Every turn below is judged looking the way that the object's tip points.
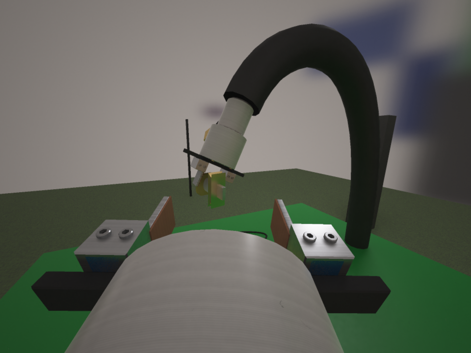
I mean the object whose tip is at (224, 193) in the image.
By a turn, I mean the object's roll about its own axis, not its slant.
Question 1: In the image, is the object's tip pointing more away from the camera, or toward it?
Toward
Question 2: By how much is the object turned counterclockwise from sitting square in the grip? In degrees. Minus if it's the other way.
-25.0
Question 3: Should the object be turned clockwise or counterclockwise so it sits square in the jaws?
Counterclockwise
